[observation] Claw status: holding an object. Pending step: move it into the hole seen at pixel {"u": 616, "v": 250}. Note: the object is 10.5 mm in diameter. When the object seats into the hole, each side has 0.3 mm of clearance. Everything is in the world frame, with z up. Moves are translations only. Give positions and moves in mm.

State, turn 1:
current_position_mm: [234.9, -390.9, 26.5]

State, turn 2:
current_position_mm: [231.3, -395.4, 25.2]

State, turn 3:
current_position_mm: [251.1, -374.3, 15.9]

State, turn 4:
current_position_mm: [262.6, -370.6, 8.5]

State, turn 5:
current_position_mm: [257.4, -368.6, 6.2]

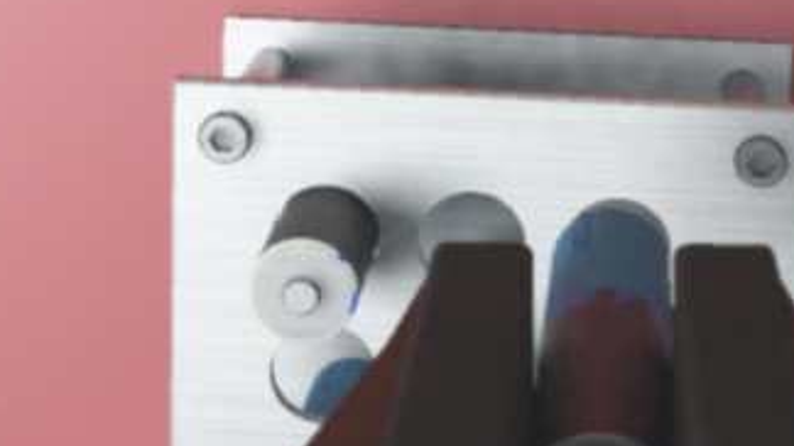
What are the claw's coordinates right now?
[257.4, -368.6, 6.2]
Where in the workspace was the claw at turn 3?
[251.1, -374.3, 15.9]
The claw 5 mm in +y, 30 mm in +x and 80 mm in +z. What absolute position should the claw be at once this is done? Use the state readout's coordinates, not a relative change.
[287.4, -363.6, 86.2]
